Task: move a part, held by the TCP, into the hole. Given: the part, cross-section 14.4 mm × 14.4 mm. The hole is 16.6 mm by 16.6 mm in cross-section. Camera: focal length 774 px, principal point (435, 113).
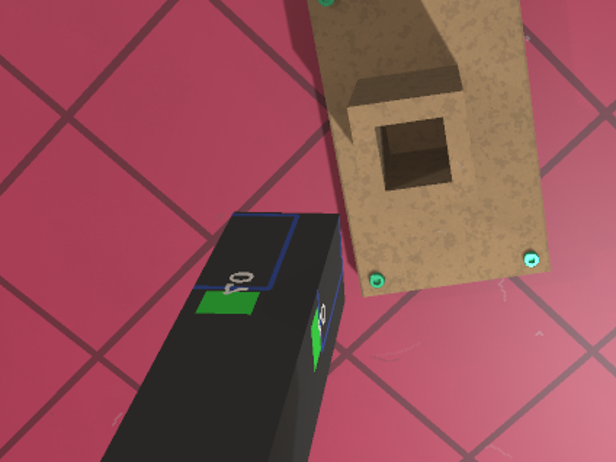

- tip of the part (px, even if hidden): (291, 255)
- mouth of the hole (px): (413, 154)
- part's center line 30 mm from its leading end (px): (231, 419)
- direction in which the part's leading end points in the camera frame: [0.04, -0.40, 0.92]
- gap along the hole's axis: 79.5 mm
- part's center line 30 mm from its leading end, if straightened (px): (243, 382)
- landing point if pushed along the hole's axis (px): (346, 110)
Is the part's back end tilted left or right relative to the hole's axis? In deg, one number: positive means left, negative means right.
1
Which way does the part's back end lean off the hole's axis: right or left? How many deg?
left, 1 deg
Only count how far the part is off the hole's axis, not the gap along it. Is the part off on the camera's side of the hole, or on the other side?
the camera's side
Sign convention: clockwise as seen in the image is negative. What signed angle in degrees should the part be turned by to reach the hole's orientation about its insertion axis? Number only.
8
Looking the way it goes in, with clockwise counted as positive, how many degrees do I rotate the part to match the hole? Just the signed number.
-8
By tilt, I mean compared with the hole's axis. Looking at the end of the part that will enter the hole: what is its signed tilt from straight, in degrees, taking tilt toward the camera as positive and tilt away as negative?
9°
